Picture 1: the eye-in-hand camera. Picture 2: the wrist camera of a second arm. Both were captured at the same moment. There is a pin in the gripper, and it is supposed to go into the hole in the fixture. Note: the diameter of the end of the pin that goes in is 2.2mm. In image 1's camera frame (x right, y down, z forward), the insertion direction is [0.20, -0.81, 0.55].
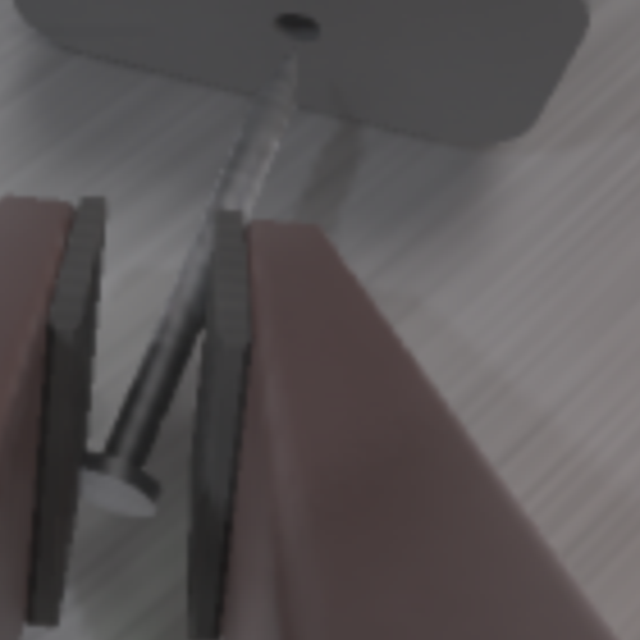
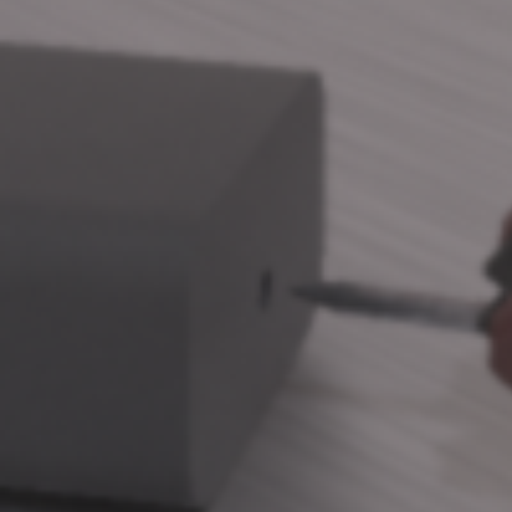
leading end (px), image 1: [295, 50]
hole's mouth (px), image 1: [297, 28]
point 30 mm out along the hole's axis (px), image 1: [183, 542]
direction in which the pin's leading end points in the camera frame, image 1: [0.34, -0.75, 0.57]
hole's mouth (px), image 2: [265, 291]
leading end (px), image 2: [290, 289]
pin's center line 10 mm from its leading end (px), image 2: [442, 311]
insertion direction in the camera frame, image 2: [-0.99, -0.09, 0.06]
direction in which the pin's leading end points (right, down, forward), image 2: [-0.97, -0.12, 0.21]
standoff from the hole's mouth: 1.6 mm
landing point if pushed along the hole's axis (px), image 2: [266, 287]
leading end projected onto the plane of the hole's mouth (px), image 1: [300, 27]

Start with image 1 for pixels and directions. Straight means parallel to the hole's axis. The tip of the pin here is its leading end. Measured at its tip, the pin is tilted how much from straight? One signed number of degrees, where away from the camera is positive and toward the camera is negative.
+2°

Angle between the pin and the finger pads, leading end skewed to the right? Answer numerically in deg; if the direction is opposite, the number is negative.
16

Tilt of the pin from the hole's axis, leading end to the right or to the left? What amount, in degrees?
9 degrees right

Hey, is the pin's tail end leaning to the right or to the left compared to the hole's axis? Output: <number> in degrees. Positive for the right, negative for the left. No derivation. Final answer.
-9
